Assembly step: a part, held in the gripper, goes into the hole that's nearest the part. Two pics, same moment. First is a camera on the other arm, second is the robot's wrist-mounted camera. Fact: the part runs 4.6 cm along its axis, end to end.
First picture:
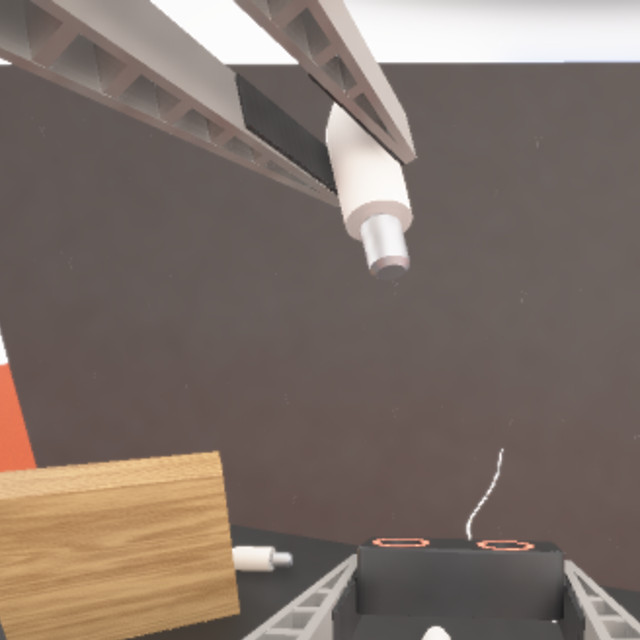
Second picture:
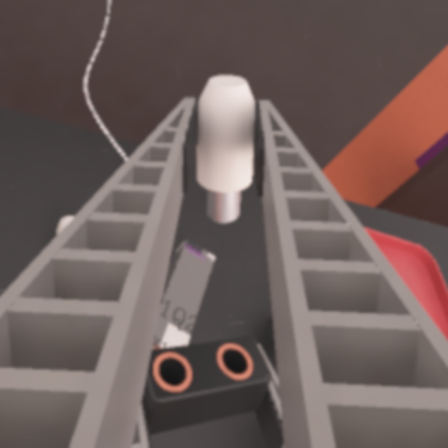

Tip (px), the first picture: (391, 272)
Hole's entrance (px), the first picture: (401, 542)
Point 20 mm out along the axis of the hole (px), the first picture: (403, 463)
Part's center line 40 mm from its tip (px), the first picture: (358, 132)
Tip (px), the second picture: (223, 216)
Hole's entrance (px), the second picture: (172, 371)
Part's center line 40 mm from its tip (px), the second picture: (227, 100)
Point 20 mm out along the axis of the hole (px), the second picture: (189, 328)
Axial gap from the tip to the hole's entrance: 68.0 mm
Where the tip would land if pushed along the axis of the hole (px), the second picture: (162, 375)
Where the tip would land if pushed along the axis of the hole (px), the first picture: (384, 542)
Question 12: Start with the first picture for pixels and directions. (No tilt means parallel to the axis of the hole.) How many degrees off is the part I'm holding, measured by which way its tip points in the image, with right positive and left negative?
14.0°
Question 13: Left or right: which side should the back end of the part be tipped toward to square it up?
Right
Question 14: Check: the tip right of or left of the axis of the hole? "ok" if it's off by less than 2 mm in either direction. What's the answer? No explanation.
Left
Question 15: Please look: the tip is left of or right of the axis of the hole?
Left
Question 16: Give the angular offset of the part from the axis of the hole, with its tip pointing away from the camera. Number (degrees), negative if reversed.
-9.5
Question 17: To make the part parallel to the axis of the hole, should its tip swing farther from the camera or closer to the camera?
Farther
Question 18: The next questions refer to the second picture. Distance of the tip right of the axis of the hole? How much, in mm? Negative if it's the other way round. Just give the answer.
-2.8
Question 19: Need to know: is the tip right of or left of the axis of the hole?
Left
